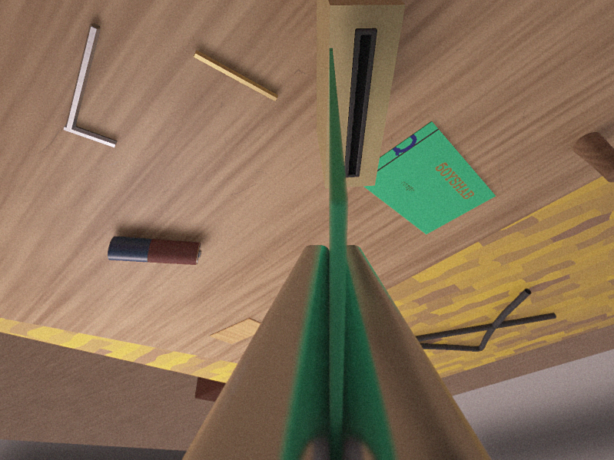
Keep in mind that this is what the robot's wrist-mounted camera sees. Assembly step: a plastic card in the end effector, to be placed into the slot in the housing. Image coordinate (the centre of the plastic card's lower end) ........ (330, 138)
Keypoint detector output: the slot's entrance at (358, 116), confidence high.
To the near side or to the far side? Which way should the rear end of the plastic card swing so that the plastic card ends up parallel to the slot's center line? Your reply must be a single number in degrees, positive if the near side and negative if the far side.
-19
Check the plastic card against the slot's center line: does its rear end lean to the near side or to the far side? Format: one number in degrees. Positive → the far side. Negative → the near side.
-19
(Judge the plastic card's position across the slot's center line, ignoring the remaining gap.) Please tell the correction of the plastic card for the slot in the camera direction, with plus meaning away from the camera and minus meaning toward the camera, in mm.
+3.7 mm
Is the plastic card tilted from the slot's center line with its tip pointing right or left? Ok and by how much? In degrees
2° right
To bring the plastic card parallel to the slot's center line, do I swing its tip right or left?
Left
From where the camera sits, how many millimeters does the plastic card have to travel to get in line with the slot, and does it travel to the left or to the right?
10.5 mm, to the right
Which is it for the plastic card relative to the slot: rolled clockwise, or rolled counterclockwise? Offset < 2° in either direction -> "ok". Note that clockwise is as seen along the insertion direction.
ok
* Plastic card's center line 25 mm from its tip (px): (331, 172)
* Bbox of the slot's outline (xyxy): [348, 35, 371, 175]
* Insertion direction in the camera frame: [-0.11, -0.67, 0.73]
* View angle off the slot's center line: 36°
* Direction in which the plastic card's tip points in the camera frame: [0.00, -0.42, 0.91]
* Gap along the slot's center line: 12.7 mm
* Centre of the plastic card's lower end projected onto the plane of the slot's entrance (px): (326, 115)
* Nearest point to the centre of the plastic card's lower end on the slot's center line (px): (365, 139)
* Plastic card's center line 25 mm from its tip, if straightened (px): (342, 197)
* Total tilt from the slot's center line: 19°
